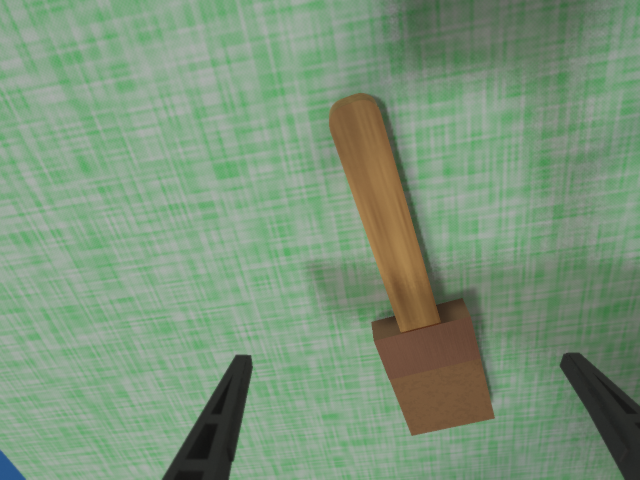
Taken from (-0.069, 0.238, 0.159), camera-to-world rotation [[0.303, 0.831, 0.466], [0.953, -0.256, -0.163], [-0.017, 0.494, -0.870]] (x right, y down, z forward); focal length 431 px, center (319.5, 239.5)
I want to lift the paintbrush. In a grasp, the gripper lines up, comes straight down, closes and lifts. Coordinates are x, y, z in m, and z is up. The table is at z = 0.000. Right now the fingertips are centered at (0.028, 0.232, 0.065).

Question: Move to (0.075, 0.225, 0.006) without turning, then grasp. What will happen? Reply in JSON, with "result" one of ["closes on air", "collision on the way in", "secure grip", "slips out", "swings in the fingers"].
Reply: {"result": "secure grip"}

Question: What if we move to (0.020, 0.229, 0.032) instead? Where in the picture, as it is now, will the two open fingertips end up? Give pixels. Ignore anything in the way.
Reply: (250, 280) and (507, 278)

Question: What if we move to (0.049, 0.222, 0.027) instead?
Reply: (262, 333) and (491, 331)
